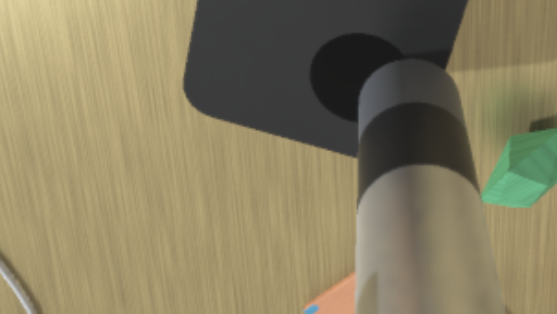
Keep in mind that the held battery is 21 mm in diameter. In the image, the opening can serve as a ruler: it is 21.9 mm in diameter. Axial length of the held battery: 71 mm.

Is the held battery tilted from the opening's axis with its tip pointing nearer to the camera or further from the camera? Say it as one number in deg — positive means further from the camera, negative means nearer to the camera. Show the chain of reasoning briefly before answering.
Tip at (409, 102)
30 mm back along its center line: (419, 208)
If it were straight, that would be at (395, 213)
The difference has a component of 8.0 px nearer to the camera
At about 4.76 px/mm, that's 8.0 / 4.76 = 1.7 mm
Its rear end leans asin(1.7 / 30) = 3° that way, so its tip points further from the camera
Answer: +3
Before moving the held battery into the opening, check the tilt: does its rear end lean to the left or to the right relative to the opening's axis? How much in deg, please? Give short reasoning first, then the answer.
Tip at (409, 102)
30 mm back along its center line: (419, 208)
If it were straight, that would be at (395, 213)
The difference has a component of 22.6 px to the right
At about 6.0 px/mm, that's 22.6 / 6.0 = 3.8 mm
Its rear end leans asin(3.8 / 30) = 7° that way, so its tip points to the left
Answer: right, 7°
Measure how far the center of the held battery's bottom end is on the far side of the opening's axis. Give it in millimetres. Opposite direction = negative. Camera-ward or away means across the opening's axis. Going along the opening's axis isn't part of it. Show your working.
Tip at (409, 102), opening at (361, 79)
Gap along the axis ≈ 1.4 mm
Pushed straight in, it lands at (410, 98)
Its miss has a component of 9.6 px further from the camera
Scale that way ≈ 4.06 px/mm
Offset = 9.6 / 4.06 = 2.4 mm
Answer: +2.4
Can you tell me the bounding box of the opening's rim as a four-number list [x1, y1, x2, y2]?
[309, 33, 413, 123]
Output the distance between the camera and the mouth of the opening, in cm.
15.7 cm
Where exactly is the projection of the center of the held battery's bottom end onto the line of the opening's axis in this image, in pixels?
(360, 83)
